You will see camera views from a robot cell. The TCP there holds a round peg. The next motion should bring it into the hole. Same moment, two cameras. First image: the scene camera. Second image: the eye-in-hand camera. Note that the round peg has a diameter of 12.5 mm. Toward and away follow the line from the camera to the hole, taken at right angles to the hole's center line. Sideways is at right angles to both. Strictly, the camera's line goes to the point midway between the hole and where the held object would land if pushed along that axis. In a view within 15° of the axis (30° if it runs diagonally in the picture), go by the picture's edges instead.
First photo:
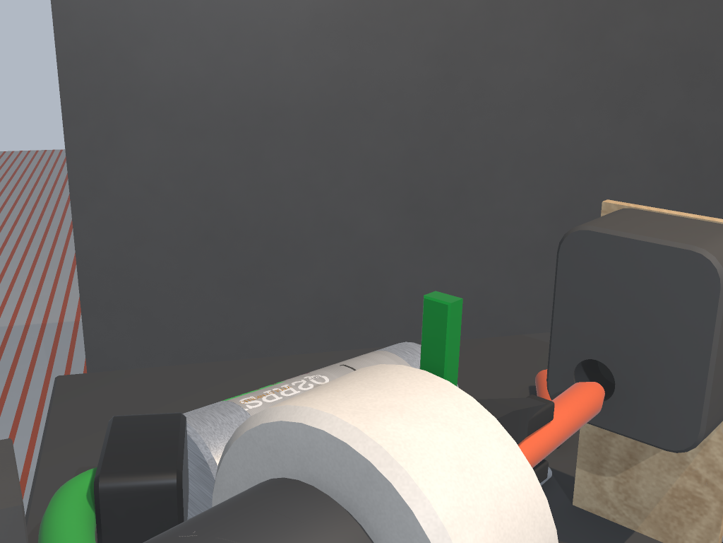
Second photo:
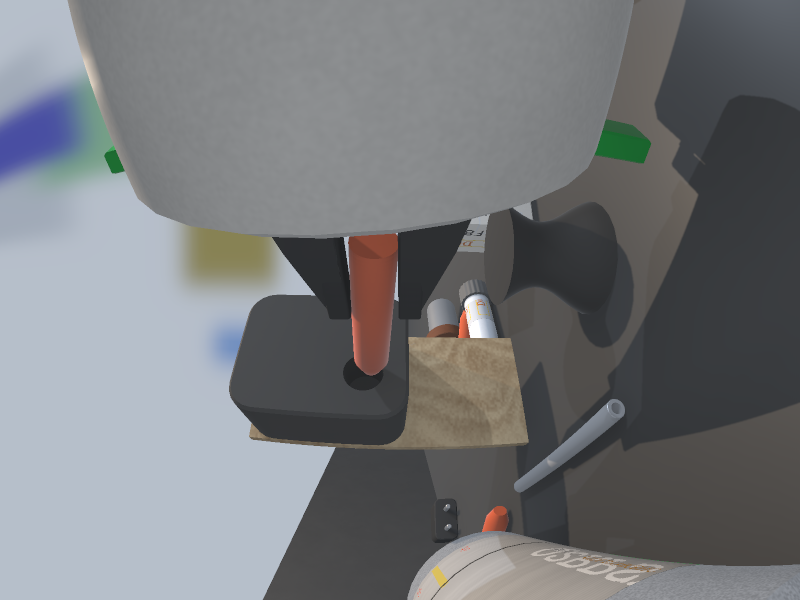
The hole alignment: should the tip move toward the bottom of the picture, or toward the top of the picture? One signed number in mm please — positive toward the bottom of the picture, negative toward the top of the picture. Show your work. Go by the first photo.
Tip at (595, 391), hole at (593, 380)
Gap along the axis ≈ 1.3 mm
Pushed straight in, it lands at (597, 390)
Its miss has a component of 9.5 px toward the bottom of the picture
Scale that way ≈ 3.0 px/mm
Offset = 9.5 / 3.0 = 3.2 mm
So: -3.2

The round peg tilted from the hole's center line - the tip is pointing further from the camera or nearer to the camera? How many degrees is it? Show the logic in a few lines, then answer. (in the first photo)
If it were straight, the round peg would be seen about 34° from end-on
It's seen about 36° from end-on
Its rear end leans 36 - 34 = 2° further from the camera, so its tip points nearer to the camera
So: 2° nearer
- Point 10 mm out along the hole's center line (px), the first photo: (580, 390)
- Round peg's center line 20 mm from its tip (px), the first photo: (566, 413)
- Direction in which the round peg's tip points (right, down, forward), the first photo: [0.66, -0.27, 0.70]
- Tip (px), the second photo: (371, 367)
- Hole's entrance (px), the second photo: (363, 372)
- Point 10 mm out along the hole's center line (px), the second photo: (361, 358)
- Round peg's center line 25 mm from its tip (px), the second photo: (371, 329)
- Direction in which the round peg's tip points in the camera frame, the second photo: [-0.07, 0.63, 0.77]
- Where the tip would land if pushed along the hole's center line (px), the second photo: (371, 368)
